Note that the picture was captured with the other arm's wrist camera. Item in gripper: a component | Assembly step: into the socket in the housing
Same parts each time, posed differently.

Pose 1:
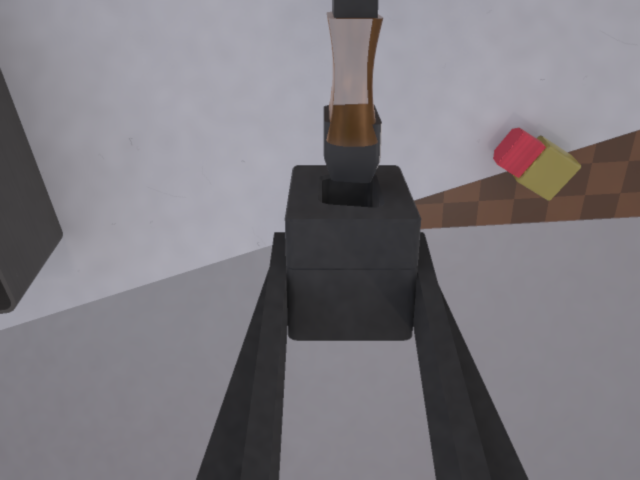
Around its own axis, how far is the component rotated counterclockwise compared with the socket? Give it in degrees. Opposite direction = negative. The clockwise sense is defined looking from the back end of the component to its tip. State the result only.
0

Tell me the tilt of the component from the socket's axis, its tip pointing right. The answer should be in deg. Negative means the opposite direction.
0

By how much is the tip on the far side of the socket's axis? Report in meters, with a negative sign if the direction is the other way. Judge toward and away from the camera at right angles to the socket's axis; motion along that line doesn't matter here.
0.0000

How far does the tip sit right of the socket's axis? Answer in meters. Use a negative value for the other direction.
0.0000

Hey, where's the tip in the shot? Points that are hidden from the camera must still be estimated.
[349, 171]

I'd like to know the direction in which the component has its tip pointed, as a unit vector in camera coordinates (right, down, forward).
[0.00, 0.92, 0.40]

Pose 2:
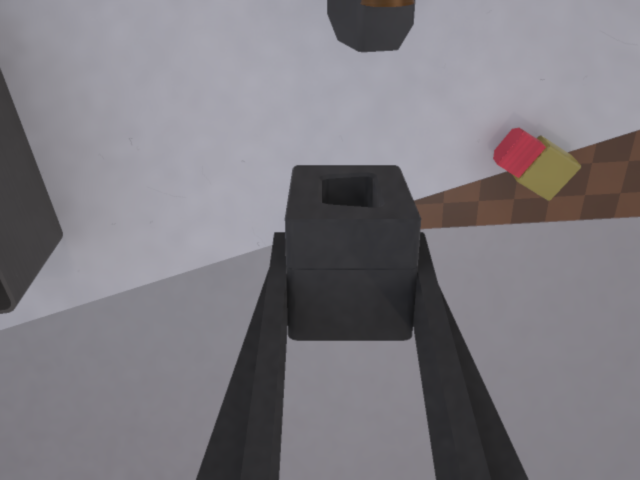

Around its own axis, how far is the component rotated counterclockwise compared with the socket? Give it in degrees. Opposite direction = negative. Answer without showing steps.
22

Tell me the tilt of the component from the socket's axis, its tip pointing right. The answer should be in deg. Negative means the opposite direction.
0

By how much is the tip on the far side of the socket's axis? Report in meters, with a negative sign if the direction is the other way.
0.0036

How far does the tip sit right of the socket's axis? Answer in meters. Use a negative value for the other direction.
0.0023

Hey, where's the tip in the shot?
[365, 43]

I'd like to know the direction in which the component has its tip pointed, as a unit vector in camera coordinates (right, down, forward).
[0.01, 0.85, 0.52]

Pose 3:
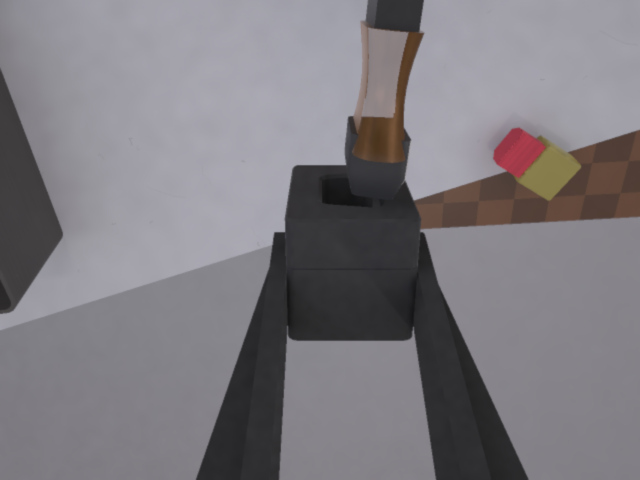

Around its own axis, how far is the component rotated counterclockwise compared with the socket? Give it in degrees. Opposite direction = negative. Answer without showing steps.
0

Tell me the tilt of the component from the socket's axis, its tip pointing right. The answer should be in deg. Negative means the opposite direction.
-5

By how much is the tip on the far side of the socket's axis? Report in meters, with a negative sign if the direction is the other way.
-0.0040

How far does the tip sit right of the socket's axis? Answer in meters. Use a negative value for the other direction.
0.0037

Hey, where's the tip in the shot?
[369, 186]

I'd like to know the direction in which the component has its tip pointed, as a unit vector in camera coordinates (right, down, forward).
[-0.09, 0.92, 0.39]

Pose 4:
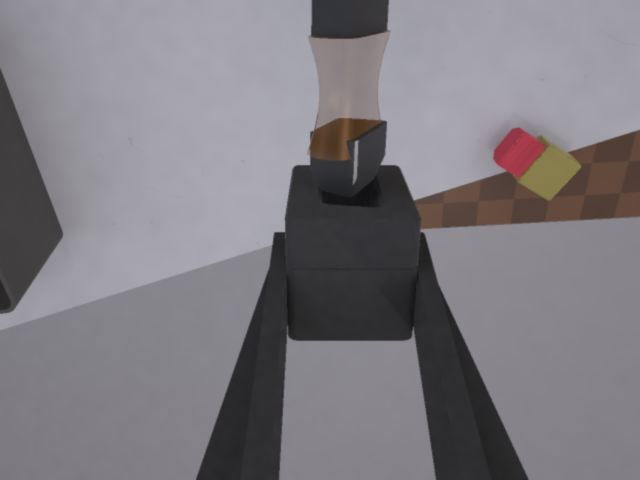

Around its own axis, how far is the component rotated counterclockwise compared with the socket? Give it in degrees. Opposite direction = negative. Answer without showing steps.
-25

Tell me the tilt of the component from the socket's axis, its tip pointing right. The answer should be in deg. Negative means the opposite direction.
-1

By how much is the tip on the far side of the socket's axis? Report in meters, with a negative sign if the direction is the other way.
0.0016

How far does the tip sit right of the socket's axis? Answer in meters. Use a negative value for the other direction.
-0.0005

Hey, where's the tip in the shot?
[346, 184]

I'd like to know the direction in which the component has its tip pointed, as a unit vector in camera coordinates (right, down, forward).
[-0.01, 0.92, 0.40]

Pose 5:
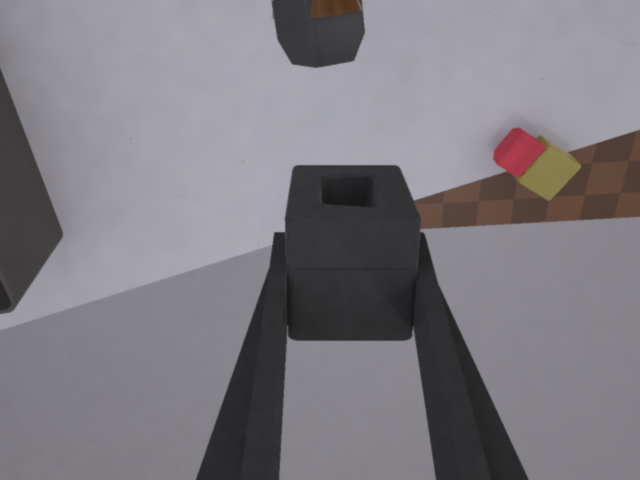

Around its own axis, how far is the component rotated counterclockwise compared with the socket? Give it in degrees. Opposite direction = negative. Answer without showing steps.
29

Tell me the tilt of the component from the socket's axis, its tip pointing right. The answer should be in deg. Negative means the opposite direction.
8

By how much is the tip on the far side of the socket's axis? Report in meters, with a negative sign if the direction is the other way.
0.0019

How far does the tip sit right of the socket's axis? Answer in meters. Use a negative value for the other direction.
-0.0055

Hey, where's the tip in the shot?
[320, 62]

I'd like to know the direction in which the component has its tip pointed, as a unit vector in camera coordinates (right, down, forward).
[0.13, 0.90, 0.40]

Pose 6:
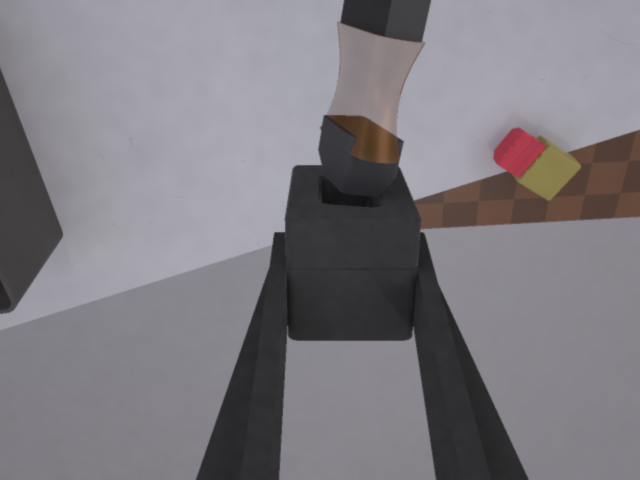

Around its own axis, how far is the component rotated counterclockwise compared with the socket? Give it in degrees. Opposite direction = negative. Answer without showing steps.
21

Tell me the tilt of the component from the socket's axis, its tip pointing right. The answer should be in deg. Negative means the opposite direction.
-9

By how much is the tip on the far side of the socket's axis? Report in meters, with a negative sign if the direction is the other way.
-0.0001

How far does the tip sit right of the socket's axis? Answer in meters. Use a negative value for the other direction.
0.0000

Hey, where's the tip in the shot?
[349, 183]

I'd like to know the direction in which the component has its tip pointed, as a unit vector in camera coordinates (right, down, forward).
[-0.16, 0.90, 0.39]

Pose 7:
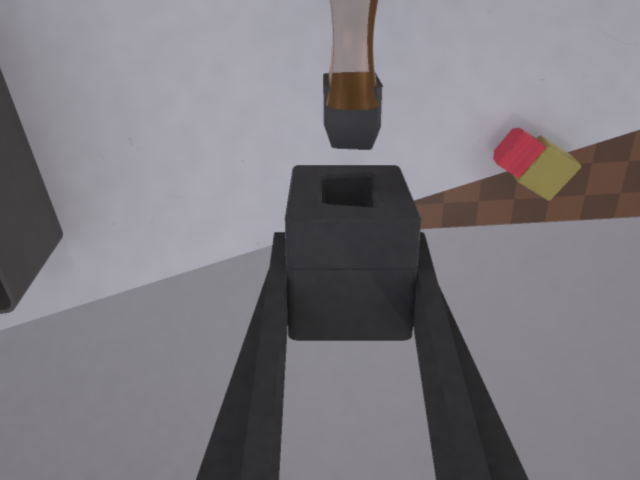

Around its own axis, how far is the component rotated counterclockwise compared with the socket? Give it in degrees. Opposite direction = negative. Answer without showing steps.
0

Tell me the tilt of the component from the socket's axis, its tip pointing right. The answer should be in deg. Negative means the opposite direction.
0

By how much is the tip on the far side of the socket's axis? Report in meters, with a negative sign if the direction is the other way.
-0.0002

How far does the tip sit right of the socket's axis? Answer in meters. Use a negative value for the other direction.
0.0000

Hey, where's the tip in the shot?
[350, 140]

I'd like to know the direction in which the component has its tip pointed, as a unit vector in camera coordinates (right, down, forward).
[0.01, 0.92, 0.40]

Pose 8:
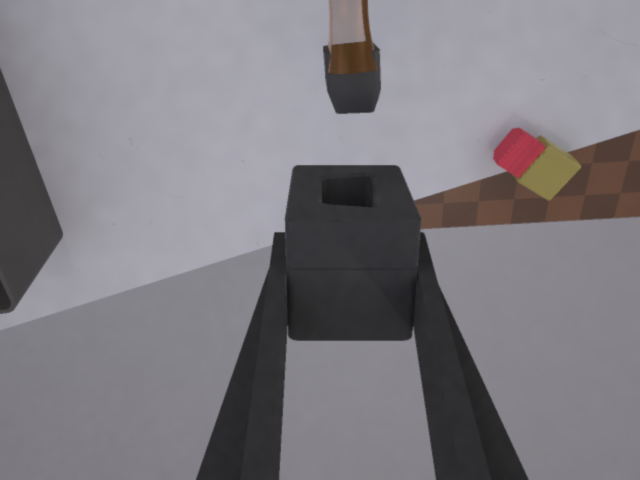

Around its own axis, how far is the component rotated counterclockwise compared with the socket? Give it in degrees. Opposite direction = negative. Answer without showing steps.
1

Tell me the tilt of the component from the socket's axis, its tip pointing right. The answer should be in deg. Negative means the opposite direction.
5

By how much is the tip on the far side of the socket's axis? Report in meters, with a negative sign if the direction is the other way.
0.0084

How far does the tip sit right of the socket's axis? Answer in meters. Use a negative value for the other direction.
0.0004

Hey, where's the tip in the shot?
[353, 106]

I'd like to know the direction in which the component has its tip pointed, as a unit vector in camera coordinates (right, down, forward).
[0.08, 0.91, 0.40]
